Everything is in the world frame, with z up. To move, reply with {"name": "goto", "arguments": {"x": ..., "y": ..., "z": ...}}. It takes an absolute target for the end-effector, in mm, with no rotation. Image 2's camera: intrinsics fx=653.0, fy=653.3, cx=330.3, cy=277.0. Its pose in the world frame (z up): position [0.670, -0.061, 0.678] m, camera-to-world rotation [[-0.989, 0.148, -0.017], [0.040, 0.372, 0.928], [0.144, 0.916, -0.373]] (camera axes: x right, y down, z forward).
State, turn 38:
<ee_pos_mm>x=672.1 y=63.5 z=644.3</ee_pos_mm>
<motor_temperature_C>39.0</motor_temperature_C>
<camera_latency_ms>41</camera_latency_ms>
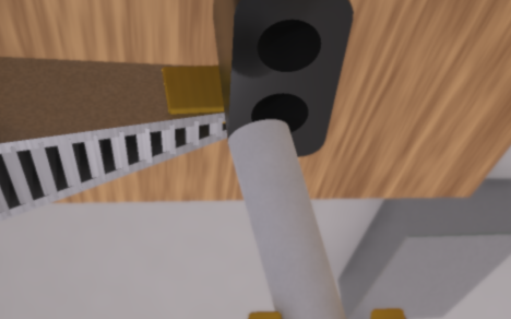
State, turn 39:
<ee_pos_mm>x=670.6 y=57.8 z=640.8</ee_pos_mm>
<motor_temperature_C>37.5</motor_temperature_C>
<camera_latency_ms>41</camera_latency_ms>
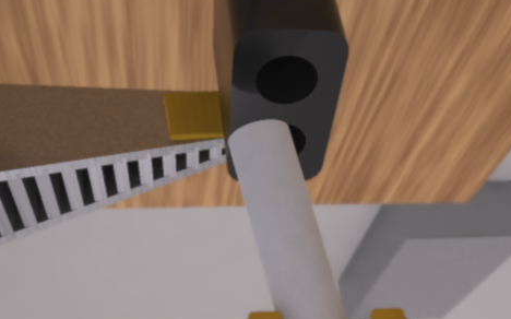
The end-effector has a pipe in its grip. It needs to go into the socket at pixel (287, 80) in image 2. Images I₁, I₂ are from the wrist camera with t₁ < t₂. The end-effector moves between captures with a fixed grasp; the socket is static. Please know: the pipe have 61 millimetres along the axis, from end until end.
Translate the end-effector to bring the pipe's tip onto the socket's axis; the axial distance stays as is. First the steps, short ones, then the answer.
Now at x=670.6 y=57.8 z=640.8
Move by x=-7.6 y=-2.7 z=-0.6
x: 670.6 - 7.6 = 663.0
y: 57.8 - 2.7 = 55.1
z: 640.8 - 0.6 = 640.2
Answer: {"name": "goto", "arguments": {"x": 663.0, "y": 55.1, "z": 640.2}}

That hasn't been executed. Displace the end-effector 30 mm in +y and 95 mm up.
{"name": "goto", "arguments": {"x": 670.6, "y": 87.8, "z": 735.8}}

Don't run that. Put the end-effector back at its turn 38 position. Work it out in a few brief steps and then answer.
Now at x=670.6 y=57.8 z=640.8
Move by x=1.5 y=5.7 z=3.5
x: 670.6 + 1.5 = 672.1
y: 57.8 + 5.7 = 63.5
z: 640.8 + 3.5 = 644.3
Answer: {"name": "goto", "arguments": {"x": 672.1, "y": 63.5, "z": 644.3}}
